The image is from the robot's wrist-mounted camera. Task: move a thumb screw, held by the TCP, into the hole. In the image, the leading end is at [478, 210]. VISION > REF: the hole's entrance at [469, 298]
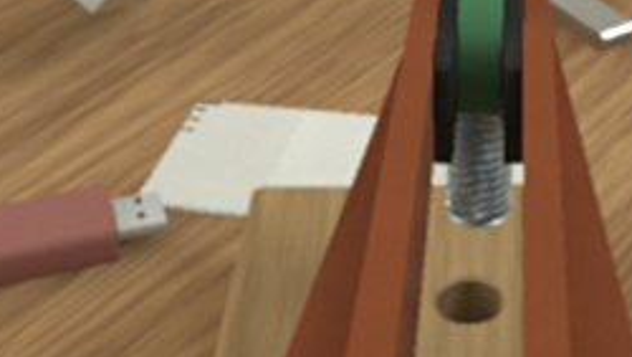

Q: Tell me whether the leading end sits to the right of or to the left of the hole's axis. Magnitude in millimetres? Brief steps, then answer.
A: Leading end at [478, 210], hole at [469, 298]
Gap along the axis ≈ 12.1 mm
Pushed straight in, it lands at [478, 294]
Its miss has a component of 9.4 px to the right
Scale that way ≈ 8.17 px/mm
Offset = 9.4 / 8.17 = 1.2 mm
Answer: right, 1.2 mm

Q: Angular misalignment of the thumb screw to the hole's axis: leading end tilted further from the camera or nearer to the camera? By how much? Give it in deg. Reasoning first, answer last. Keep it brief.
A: If it were straight, the thumb screw would be seen about 54° from end-on
It's seen about 56° from end-on
Its top leans 56 - 54 = 2° further from the camera, so its leading end points nearer to the camera
Answer: nearer, 2 deg
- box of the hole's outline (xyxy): [435, 277, 502, 321]
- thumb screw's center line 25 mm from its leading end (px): [483, 22]
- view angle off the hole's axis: 51 deg
